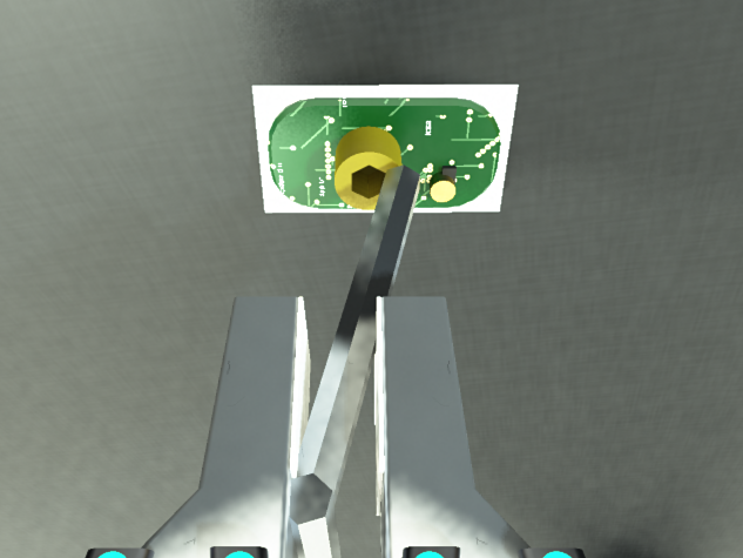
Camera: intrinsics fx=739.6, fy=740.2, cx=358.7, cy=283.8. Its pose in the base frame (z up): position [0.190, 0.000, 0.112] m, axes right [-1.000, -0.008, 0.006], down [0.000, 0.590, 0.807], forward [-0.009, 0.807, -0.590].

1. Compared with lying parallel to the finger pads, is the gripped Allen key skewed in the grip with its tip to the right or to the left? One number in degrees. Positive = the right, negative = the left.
14

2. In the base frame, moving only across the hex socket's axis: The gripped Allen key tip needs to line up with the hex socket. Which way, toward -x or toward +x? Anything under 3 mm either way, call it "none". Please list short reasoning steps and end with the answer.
Move to the right ≈ -6.7 mm, along [-1.00, -0.08, -0.02]
Move further from the camera ≈ 1.8 mm, along [-0.08, 0.97, 0.23]
x: -6.7 × -1.0 + 1.8 × -0.08 = 6.6 mm
Answer: +x

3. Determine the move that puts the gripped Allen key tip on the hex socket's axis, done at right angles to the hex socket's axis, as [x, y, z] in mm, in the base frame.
[6.5, 2.3, 0.5]

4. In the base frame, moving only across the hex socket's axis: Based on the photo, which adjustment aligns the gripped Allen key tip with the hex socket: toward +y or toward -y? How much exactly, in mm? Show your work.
Move to the right ≈ -6.7 mm, along [-1.00, -0.08, -0.02]
Move further from the camera ≈ 1.8 mm, along [-0.08, 0.97, 0.23]
y: -6.7 × -0.08 + 1.8 × 0.97 = 2.3 mm
Answer: +y, 2.3 mm

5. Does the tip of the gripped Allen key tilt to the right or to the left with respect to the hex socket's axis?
Right

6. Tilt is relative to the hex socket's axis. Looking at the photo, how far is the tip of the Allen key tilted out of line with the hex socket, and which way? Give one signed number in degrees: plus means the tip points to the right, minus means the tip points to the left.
15°

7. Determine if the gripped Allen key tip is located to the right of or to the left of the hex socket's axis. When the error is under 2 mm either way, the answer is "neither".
Right

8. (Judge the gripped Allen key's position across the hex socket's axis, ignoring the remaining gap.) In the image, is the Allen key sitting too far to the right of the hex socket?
Yes

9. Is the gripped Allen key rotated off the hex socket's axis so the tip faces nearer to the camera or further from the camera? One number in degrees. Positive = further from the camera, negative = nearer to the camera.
-10

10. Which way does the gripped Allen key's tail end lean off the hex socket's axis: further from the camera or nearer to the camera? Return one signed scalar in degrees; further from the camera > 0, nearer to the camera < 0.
10

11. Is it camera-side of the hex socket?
Yes.

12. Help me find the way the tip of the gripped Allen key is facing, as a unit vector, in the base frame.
[-0.24, 0.03, -0.97]

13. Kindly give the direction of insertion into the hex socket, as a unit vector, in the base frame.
[0.00, 0.23, -0.97]
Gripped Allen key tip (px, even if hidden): (403, 177)
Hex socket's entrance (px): (368, 182)
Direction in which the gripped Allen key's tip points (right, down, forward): [0.23, -0.77, 0.60]
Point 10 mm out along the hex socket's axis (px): (369, 212)
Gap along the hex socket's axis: 2.0 mm
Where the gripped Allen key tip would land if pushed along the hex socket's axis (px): (403, 171)
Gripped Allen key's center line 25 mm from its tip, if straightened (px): (411, 261)
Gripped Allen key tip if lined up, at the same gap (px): (369, 188)
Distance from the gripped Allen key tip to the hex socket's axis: 6.9 mm
